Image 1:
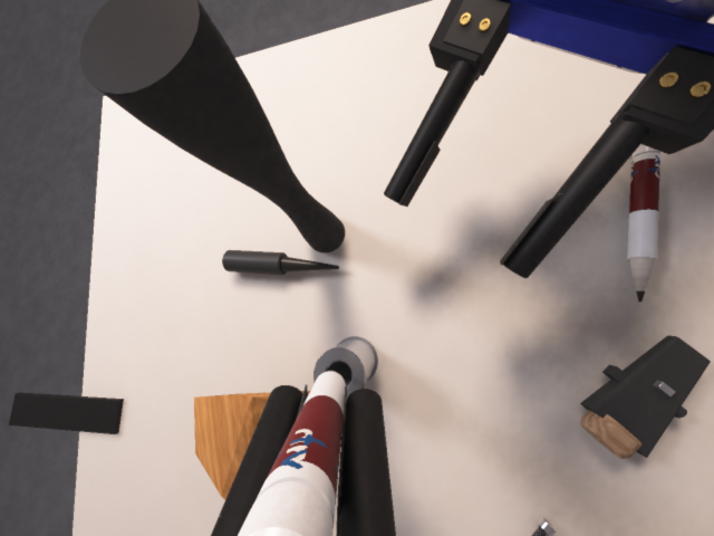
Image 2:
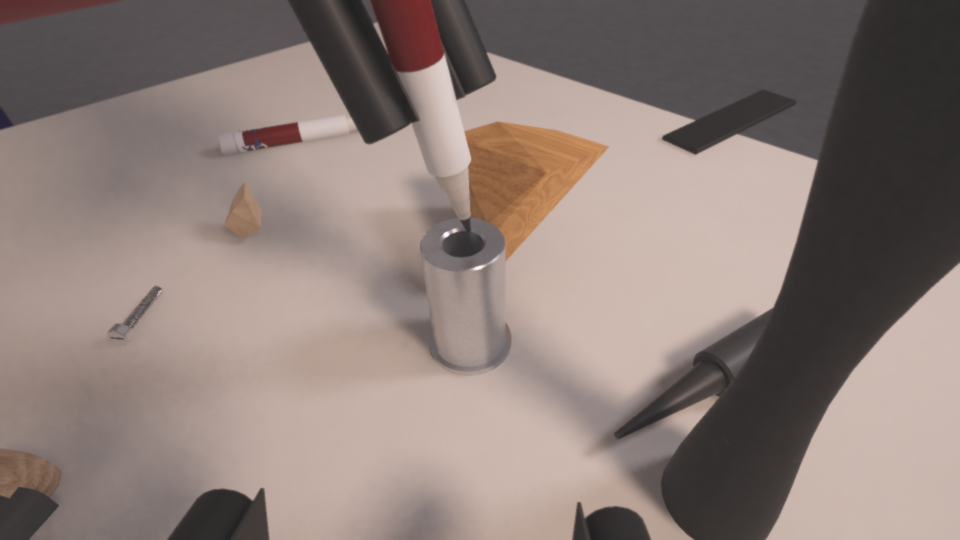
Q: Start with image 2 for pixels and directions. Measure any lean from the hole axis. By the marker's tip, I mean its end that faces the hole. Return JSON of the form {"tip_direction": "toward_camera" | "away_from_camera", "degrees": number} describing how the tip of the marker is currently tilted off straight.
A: {"tip_direction": "away_from_camera", "degrees": 4}

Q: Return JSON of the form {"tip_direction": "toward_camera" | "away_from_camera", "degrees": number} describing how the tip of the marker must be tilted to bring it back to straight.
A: {"tip_direction": "toward_camera", "degrees": 4}

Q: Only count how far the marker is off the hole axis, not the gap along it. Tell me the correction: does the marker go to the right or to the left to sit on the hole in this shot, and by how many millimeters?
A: To the left, 2 millimeters

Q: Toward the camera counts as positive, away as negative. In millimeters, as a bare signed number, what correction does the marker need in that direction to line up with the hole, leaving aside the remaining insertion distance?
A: -2

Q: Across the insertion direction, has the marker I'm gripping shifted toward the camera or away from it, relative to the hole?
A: It has shifted toward the camera.

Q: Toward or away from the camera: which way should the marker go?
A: Away from the camera

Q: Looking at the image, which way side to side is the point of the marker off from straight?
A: Right
